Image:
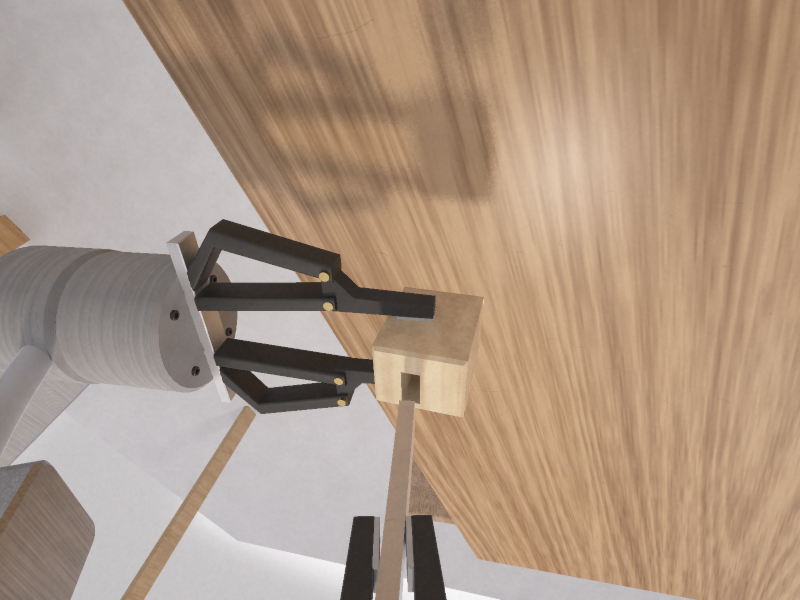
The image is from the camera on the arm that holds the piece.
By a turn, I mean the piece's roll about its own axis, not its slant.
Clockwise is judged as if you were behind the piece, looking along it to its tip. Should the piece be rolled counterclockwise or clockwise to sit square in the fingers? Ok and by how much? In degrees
2° clockwise
